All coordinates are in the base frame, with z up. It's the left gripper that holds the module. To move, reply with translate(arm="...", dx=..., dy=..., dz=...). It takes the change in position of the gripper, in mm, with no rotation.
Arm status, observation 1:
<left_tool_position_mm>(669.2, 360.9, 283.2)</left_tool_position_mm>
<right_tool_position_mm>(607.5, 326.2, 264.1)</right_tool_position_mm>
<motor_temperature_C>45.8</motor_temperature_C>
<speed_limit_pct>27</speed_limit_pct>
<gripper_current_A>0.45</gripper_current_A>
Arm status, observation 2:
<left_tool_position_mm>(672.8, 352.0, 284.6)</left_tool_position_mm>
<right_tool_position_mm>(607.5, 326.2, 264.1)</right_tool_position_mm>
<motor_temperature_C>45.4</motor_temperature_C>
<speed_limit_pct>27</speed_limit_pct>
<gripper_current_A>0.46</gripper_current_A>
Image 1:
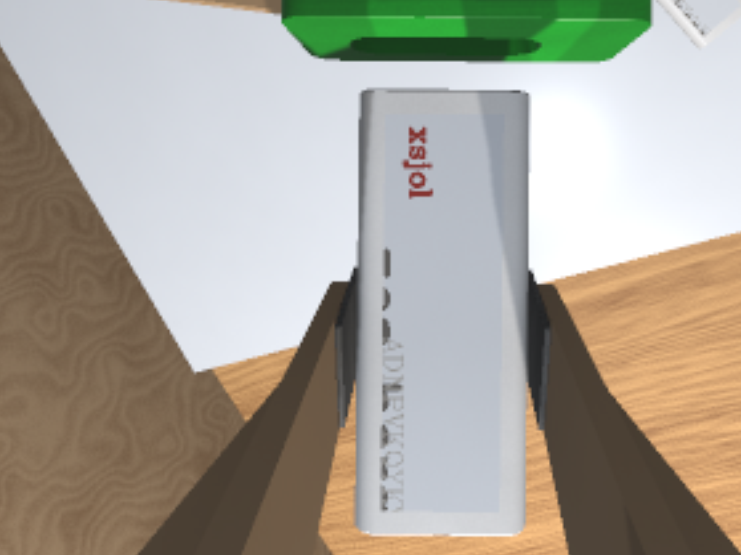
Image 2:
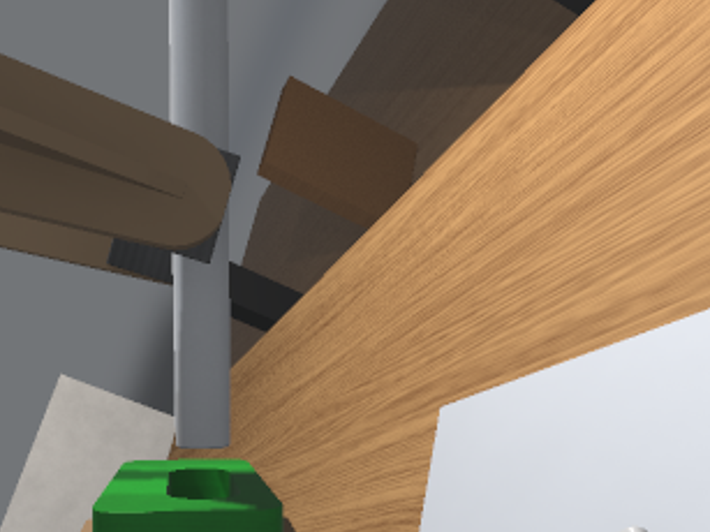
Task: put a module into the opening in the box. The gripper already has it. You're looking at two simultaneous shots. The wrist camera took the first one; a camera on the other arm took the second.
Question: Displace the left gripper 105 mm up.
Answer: translate(arm="left", dx=0.0, dy=0.0, dz=105.0)
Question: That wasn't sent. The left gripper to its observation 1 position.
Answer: translate(arm="left", dx=-3.6, dy=8.9, dz=-1.4)
